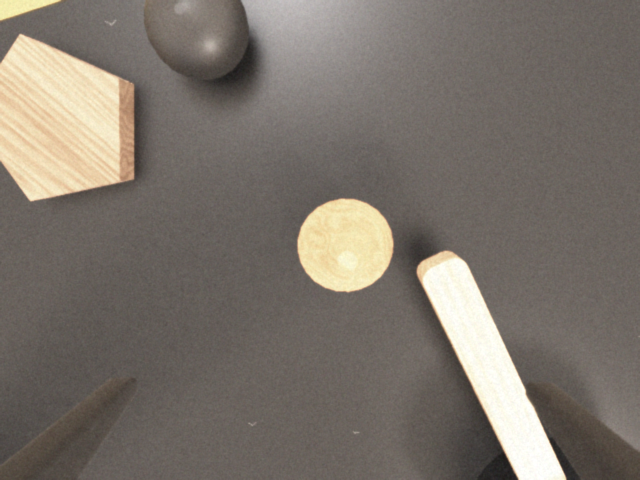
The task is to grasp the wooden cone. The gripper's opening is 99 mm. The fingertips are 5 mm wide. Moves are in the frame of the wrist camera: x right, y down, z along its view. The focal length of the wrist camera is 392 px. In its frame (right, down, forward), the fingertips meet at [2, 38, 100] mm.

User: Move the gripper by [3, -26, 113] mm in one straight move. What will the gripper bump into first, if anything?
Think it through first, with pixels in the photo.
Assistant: Path of the gripper's tip: [329, 387] to [329, 261]
Height above the table: 131 mm to 15 mm
After 91 mm, a finger hits the pan at [442, 280].
Answer: The pan

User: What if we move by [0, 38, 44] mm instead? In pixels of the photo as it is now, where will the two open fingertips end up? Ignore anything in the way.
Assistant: [192, 444] and [461, 448]

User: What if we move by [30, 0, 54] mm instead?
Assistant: [276, 334] and [529, 336]
